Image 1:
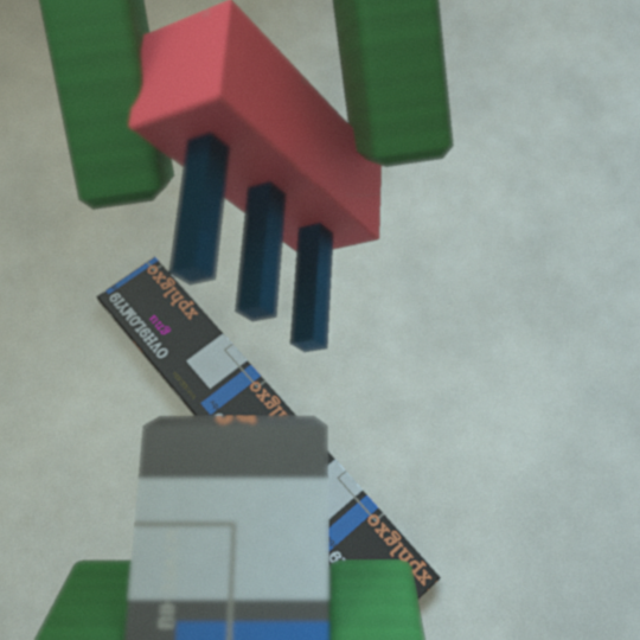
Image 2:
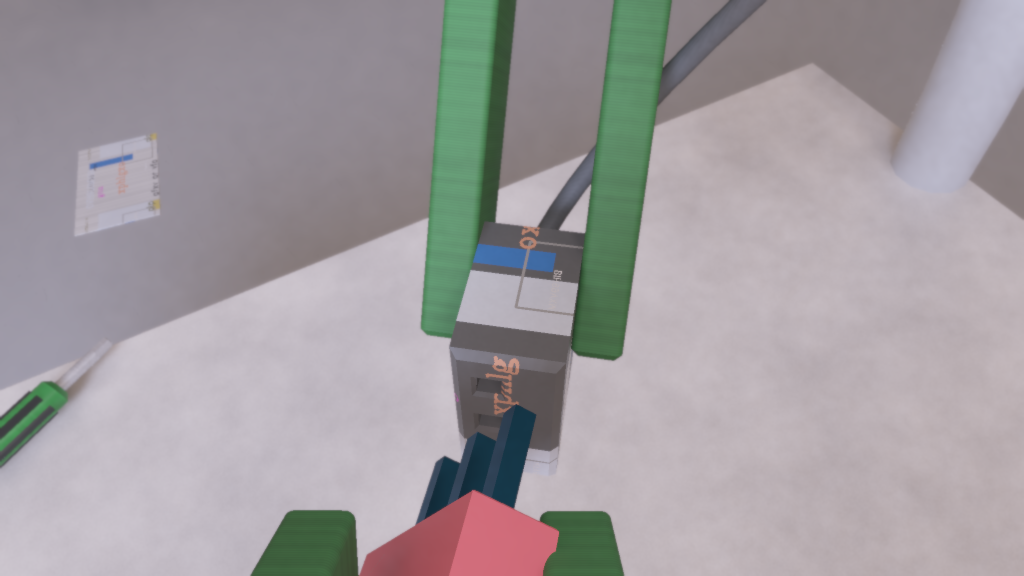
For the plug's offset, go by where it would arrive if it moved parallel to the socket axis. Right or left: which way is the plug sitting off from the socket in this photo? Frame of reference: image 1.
left

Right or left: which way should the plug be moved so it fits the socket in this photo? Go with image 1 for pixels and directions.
right

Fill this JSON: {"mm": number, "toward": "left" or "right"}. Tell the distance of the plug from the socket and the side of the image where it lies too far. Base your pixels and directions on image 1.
{"mm": 2.9, "toward": "left"}

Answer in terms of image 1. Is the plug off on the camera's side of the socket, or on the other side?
the camera's side

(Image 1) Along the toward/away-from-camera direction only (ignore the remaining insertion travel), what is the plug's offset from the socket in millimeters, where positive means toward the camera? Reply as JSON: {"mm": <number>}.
{"mm": 17.2}

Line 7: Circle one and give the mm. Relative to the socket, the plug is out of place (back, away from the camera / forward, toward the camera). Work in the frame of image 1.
Forward, toward the camera, 17.2 mm

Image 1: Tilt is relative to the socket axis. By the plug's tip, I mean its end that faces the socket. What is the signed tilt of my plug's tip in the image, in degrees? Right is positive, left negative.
-3°

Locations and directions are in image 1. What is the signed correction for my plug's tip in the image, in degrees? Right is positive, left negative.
3°

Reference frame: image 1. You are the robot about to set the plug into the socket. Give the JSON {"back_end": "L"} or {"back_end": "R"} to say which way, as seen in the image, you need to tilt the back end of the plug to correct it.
{"back_end": "L"}
